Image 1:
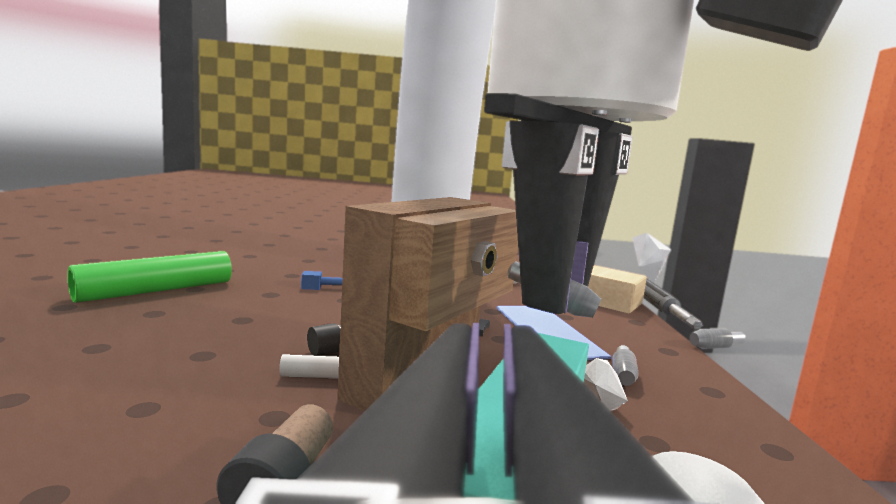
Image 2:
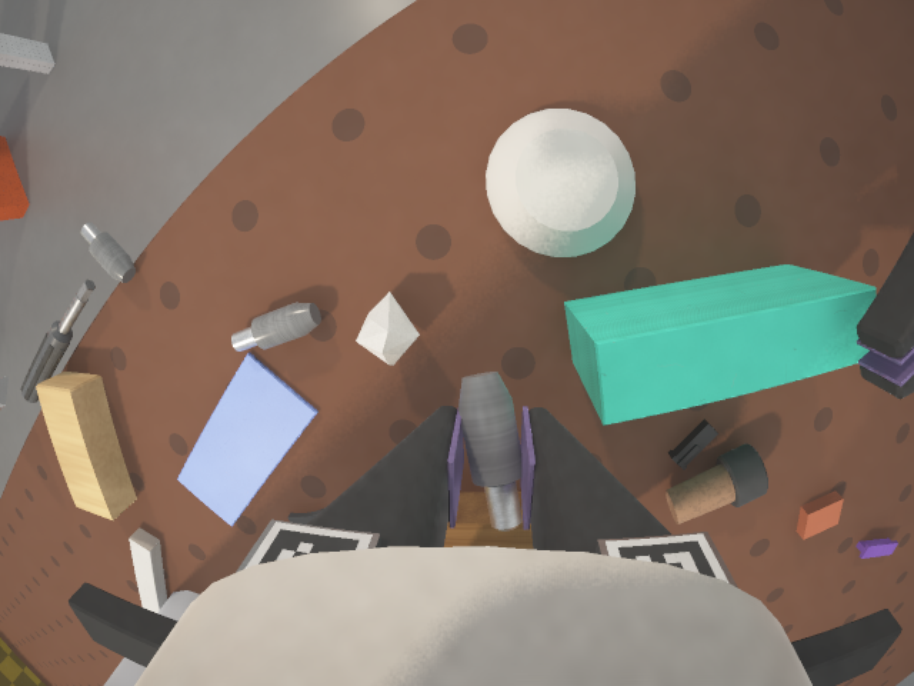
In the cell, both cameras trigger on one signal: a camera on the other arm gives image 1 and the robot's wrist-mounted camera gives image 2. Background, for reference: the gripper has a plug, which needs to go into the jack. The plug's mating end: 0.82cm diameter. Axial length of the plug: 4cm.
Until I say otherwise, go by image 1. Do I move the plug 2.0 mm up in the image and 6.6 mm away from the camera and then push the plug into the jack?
Not yet. Tilt the plug's rear end 12.2° up in the image and 13.2° toward the camera, pivoting on its leading end. Then make that move, and slide it straight in.
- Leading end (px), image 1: [509, 268]
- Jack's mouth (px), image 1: [489, 259]
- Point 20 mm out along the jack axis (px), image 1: [529, 268]
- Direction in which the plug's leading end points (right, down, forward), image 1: [-0.87, -0.40, 0.28]
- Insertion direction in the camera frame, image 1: [-0.85, -0.18, 0.50]
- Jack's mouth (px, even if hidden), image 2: [481, 564]
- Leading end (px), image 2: [507, 526]
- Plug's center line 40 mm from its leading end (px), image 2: [480, 376]
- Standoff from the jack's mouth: 13.5 mm
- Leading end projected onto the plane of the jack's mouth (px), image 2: [506, 563]
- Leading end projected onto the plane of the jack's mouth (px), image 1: [482, 262]
